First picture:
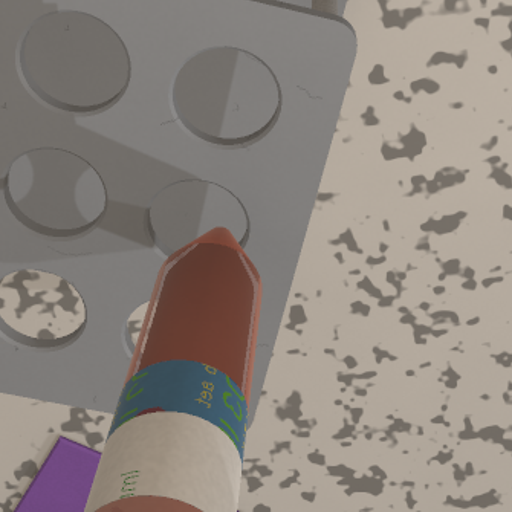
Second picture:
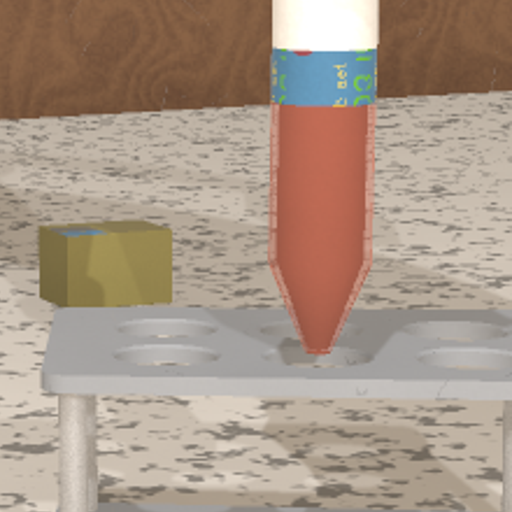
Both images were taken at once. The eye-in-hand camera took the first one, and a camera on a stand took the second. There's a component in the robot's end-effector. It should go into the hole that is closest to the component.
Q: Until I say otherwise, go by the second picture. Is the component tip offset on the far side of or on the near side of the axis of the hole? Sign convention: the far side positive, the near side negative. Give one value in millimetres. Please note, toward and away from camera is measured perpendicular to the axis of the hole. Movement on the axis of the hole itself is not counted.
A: -5

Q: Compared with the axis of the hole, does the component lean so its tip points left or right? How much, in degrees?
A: left, 1°
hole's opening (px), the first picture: (196, 226)
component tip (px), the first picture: (220, 237)
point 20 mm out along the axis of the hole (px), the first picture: (179, 292)
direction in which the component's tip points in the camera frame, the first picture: [0.00, -0.37, 0.93]
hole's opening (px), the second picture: (317, 356)
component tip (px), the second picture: (317, 352)
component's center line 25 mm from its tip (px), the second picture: (320, 211)
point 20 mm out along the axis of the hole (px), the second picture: (317, 245)
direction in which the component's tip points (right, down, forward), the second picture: [0.01, 0.99, 0.13]
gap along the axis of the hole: 2 mm
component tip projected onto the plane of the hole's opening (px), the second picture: (317, 361)
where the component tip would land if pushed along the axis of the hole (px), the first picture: (221, 232)
